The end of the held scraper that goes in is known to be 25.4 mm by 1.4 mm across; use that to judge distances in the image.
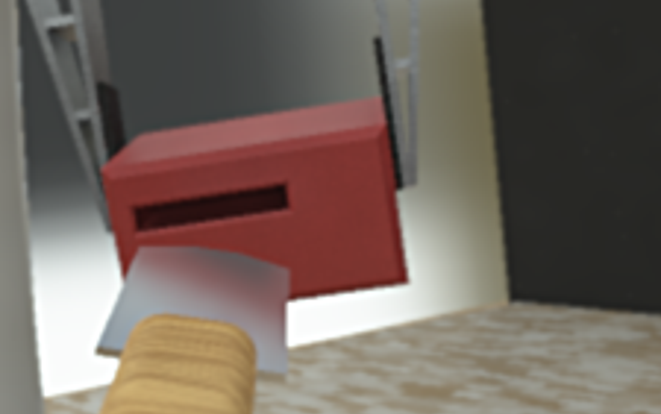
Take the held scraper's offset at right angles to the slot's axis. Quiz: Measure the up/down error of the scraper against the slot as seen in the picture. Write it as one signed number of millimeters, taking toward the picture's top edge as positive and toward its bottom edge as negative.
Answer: -4.4 mm
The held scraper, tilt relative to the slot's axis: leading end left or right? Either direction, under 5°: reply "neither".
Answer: neither
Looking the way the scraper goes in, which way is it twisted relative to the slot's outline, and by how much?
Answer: Clockwise, 18°
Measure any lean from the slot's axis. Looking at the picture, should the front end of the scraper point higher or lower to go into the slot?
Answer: lower
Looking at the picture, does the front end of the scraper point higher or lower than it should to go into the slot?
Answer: higher
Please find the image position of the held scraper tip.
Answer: (216, 251)
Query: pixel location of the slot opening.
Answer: (210, 209)
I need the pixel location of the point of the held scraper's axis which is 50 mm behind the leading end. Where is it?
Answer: (199, 326)
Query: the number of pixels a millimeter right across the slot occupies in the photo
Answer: 5.4
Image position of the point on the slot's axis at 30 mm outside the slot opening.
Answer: (195, 237)
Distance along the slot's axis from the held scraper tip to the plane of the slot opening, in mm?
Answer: Hard to tell from nearly end-on: about 1 to 32 mm. A side view would settle it.
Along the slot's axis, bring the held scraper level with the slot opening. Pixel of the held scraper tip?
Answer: (225, 232)
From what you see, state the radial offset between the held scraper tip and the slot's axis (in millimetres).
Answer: 5.1 mm
